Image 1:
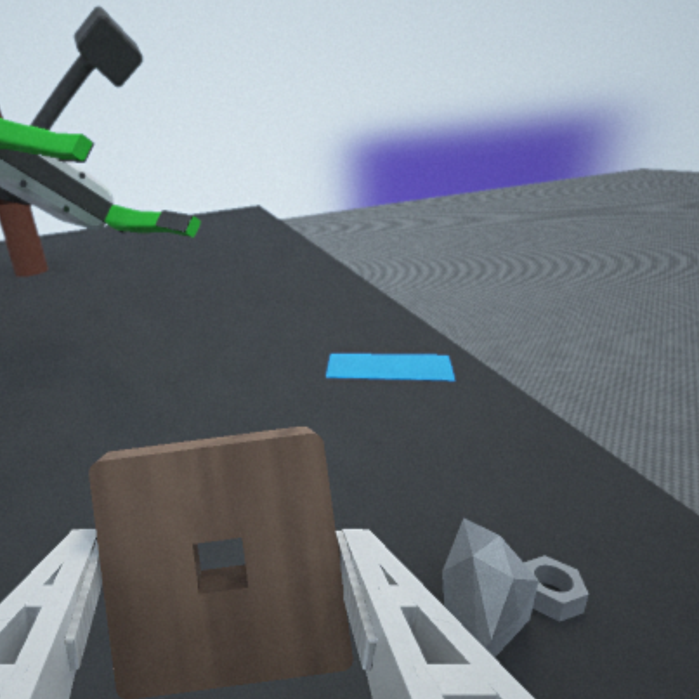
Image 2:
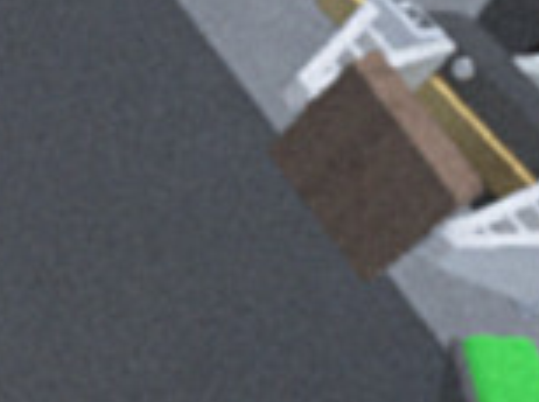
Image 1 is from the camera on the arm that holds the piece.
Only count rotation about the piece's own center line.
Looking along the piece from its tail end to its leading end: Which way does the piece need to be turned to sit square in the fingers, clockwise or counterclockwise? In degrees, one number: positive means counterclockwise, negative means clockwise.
-8
